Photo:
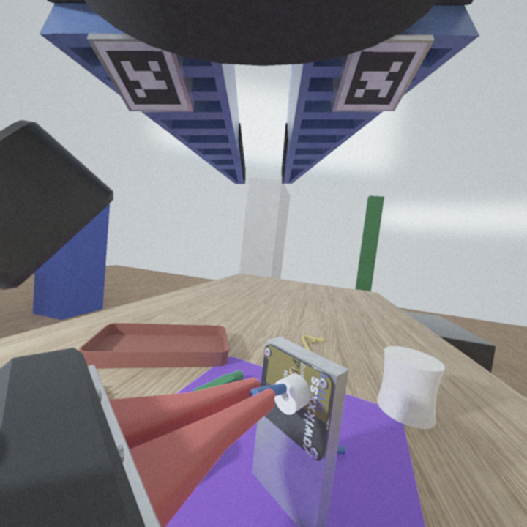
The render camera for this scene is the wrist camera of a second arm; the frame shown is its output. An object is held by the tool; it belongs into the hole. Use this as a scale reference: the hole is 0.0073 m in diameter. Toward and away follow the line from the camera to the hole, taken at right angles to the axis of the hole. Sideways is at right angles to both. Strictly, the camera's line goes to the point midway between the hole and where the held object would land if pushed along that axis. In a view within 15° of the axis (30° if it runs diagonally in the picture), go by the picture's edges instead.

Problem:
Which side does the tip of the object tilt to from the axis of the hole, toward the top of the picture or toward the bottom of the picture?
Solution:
Down

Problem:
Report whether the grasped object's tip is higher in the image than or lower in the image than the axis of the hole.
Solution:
Higher

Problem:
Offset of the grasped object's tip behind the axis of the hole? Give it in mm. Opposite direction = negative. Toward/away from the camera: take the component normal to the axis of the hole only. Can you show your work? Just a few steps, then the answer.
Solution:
Tip at (283, 388), hole at (284, 397)
Gap along the axis ≈ 7.0 mm
Pushed straight in, it lands at (289, 385)
Its miss has a component of 9.3 px toward the viewer
Scale that way ≈ 0.99 px/mm
Offset = 9.3 / 0.99 = 9.4 mm
=> -9.4

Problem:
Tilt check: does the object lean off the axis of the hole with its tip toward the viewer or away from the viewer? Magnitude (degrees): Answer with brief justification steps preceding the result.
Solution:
If it were straight, the object would be seen about 48° from end-on
It's seen about 31° from end-on
Its back end leans 48 - 31 = 17° toward the viewer, so its tip points away from the viewer
=> 17° away
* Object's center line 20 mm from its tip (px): (266, 392)
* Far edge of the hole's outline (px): (281, 398)
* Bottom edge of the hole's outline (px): (287, 402)
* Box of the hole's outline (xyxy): [280, 391, 288, 402]
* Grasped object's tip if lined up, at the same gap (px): (278, 400)
